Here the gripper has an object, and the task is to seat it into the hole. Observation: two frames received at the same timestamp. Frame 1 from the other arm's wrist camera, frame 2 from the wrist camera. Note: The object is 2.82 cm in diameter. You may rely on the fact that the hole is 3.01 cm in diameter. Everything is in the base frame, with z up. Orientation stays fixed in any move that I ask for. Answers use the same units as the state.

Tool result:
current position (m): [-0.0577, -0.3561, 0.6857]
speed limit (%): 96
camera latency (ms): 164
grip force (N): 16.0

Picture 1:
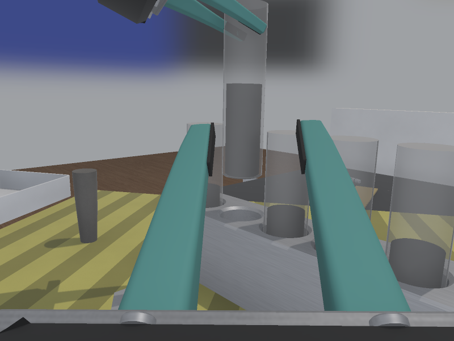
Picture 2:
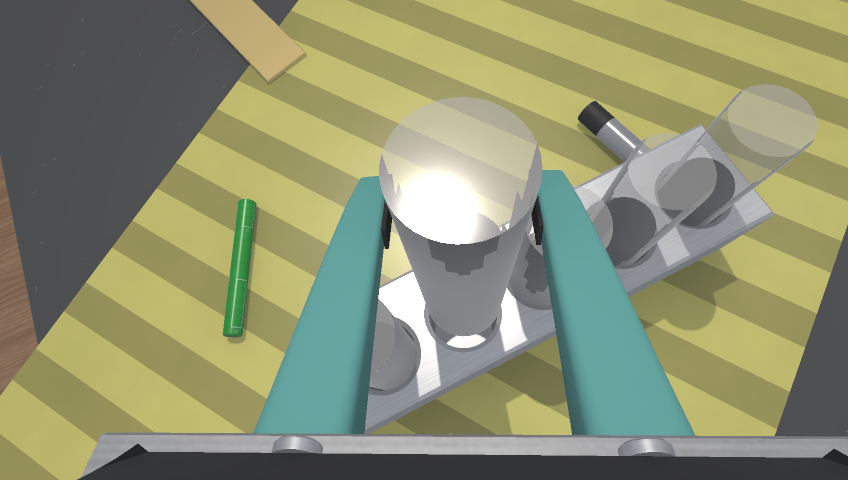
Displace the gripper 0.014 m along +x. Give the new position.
[-0.0437, -0.3561, 0.6857]
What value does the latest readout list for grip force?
16.0 N
